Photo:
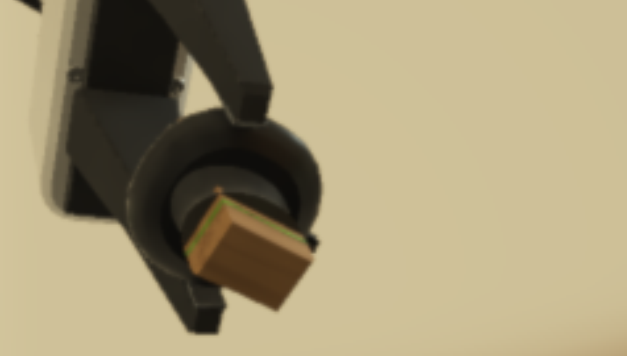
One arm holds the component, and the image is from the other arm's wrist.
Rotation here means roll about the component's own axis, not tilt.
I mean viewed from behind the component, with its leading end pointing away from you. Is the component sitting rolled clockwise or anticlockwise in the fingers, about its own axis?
anticlockwise

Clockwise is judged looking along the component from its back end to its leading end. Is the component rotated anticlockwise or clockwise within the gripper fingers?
anticlockwise

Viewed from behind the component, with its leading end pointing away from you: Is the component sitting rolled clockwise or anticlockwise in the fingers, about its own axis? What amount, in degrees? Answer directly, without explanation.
anticlockwise, 22 deg

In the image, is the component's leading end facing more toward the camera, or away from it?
toward
